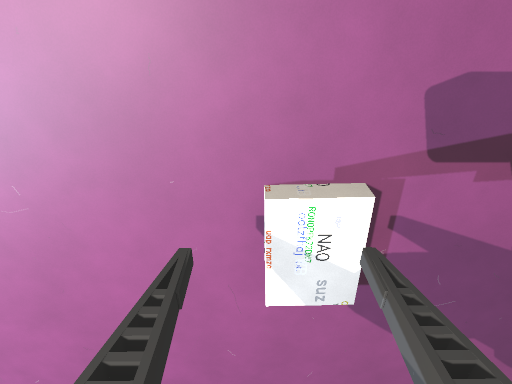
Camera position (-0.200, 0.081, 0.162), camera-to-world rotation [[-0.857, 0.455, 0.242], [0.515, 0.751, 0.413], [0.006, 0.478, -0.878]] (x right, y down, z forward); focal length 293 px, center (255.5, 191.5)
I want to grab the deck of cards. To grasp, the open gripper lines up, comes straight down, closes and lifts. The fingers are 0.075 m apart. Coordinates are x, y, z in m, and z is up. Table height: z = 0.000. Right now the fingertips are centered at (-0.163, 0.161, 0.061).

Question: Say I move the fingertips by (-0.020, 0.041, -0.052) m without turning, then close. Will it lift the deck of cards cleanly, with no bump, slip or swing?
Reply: No

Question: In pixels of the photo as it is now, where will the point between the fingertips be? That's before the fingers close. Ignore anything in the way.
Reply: (330, 230)

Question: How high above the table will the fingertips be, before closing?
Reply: 0.008 m
